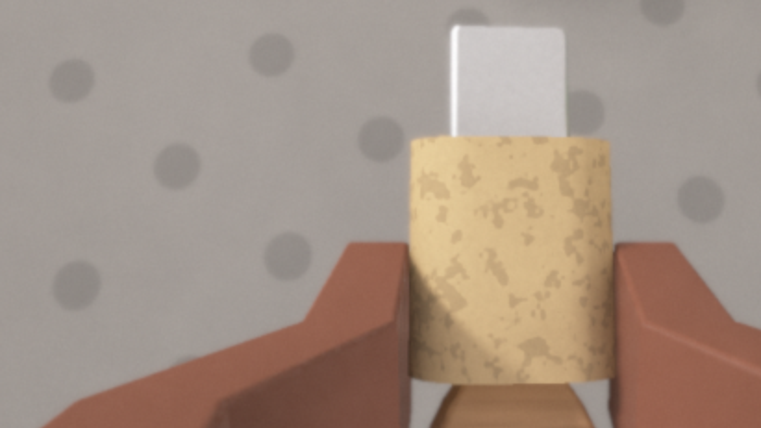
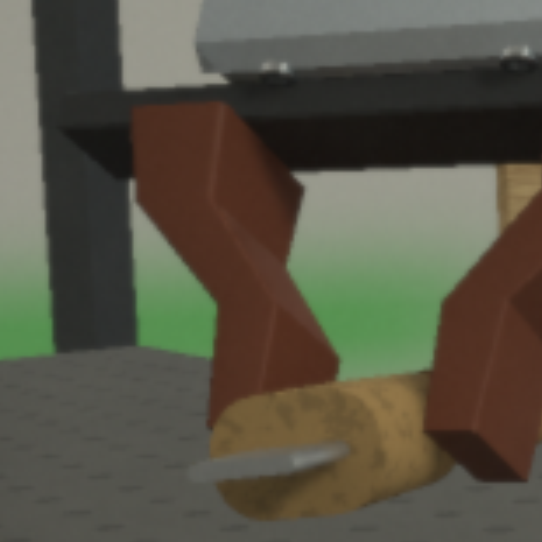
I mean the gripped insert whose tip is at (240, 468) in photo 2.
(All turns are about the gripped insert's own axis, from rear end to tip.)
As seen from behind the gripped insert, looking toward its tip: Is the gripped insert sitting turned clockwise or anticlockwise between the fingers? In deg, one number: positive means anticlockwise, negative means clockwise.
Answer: -7
